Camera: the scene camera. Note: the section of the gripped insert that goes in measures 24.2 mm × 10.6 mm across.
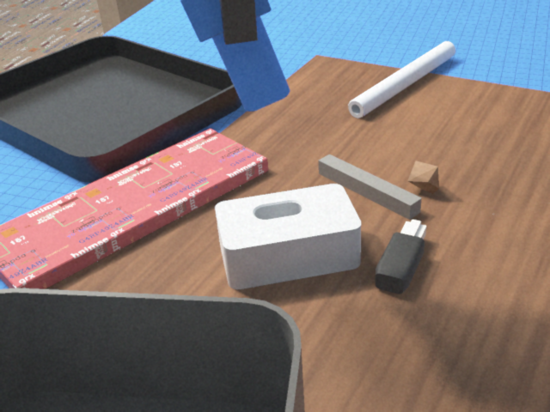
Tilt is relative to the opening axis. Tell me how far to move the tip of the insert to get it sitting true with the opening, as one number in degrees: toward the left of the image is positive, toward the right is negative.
17.1°
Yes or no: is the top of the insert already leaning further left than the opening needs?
yes
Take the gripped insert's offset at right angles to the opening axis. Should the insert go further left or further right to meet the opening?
right
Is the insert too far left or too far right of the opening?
left
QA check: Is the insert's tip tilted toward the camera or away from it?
The tip is tilted 2.9° away from the camera.
